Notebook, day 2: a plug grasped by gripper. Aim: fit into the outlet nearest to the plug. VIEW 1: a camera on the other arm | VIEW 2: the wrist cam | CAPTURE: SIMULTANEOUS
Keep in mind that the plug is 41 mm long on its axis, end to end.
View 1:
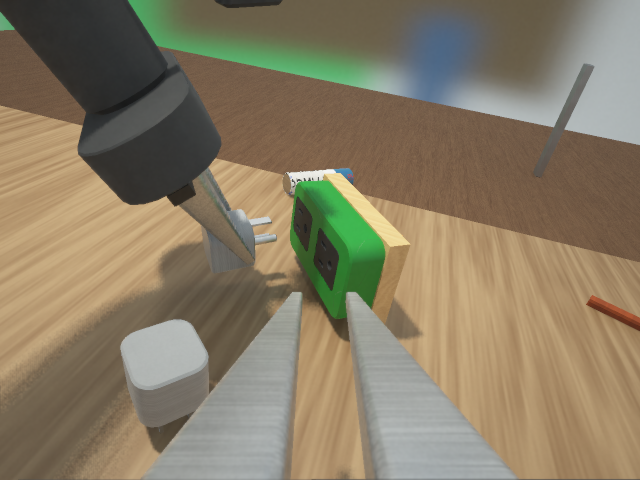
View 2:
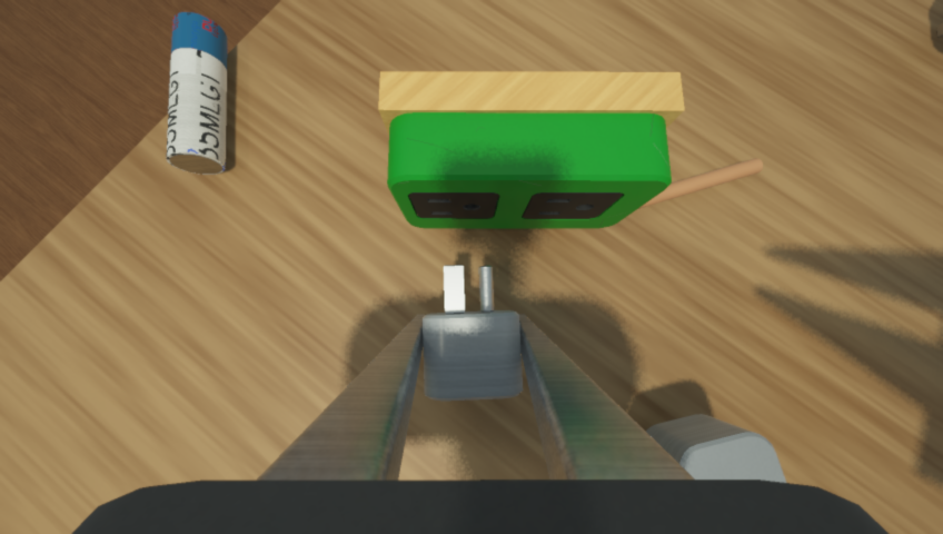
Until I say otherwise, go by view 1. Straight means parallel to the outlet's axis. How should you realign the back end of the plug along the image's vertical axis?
Tilt it up

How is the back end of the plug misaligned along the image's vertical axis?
Tilted down

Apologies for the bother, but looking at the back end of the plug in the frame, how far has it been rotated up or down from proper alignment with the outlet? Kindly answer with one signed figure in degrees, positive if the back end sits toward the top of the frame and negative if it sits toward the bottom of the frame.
-4.9°

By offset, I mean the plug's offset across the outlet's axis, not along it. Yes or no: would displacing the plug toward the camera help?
No

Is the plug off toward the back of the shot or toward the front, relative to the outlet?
Toward the front

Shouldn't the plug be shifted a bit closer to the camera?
No

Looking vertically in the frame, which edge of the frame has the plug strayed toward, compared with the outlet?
The bottom edge

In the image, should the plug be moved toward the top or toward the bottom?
Top
